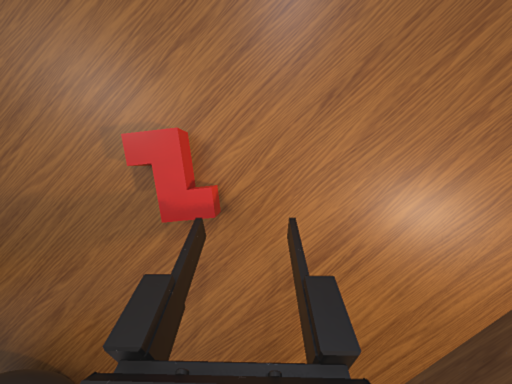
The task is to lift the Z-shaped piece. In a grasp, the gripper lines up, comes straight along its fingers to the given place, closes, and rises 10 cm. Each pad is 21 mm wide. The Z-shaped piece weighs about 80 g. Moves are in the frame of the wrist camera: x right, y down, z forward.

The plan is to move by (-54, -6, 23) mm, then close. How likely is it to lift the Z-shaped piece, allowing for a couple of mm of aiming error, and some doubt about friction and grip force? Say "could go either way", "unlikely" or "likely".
could go either way

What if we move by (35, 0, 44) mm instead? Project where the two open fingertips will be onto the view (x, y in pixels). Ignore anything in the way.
(250, 218) and (314, 218)
